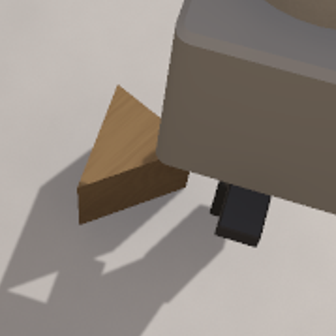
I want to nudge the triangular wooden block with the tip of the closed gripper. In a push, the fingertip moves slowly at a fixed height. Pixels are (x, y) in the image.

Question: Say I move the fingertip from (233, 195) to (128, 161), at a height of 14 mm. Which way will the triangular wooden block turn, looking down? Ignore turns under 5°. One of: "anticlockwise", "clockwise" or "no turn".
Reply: anticlockwise
